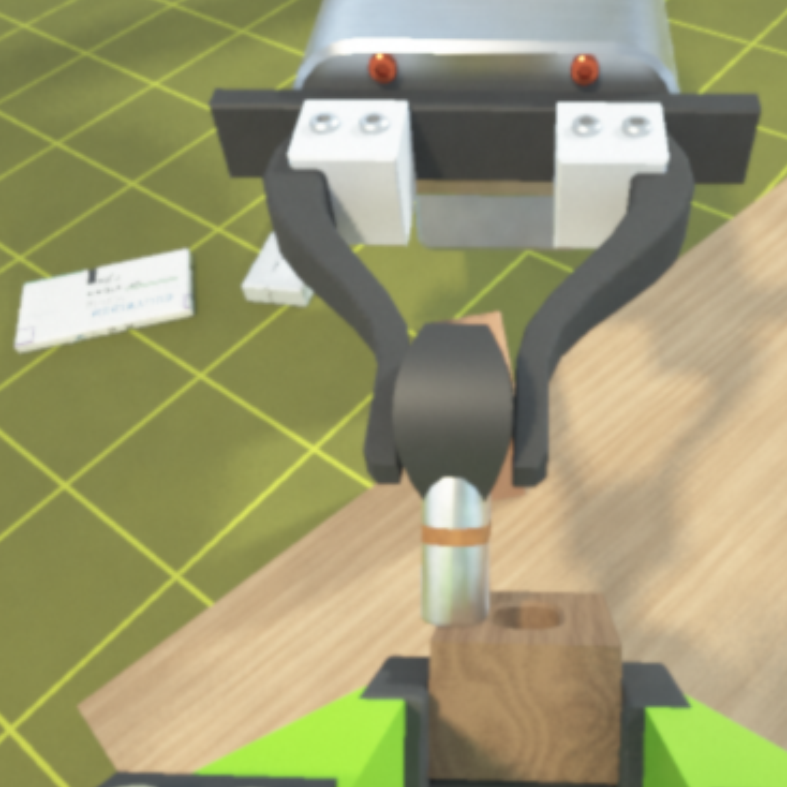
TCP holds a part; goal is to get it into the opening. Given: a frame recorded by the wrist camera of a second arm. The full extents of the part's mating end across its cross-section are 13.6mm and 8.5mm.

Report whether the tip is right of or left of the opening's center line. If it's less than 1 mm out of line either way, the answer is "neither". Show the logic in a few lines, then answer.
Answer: Tip at (455, 614), opening at (526, 614)
Gap along the axis ≈ 0.2 mm
Pushed straight in, it lands at (455, 615)
Its miss has a component of 70.9 px left
Scale that way ≈ 7.71 px/mm
Offset = 70.9 / 7.71 = 9.2 mm
=> Left
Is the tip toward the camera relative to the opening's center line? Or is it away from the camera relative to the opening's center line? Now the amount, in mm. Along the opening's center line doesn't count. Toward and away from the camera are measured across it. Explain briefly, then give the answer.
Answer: Tip at (455, 614), opening at (526, 614)
Gap along the axis ≈ 0.2 mm
Pushed straight in, it lands at (455, 615)
Its miss has a component of 1.8 px toward the camera
Scale that way ≈ 1.93 px/mm
Offset = 1.8 / 1.93 = 0.9 mm
=> Toward, 0.9 mm
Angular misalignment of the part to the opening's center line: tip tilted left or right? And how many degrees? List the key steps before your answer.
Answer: Tip at (455, 614)
30 mm back along its center line: (458, 380)
If it were straight, that would be at (458, 380)
The difference has a component of 0.0 px left
At about 7.93 px/mm, that's 0.0 / 7.93 = 0.0 mm
Its tail end leans asin(0.0 / 30) = 0° that way
=> 0 degrees
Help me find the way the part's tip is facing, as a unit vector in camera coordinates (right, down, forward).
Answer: [-0.02, 1.00, 0.08]
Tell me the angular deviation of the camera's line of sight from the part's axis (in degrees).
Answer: 76 degrees
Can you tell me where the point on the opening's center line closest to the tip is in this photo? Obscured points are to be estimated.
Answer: (526, 613)
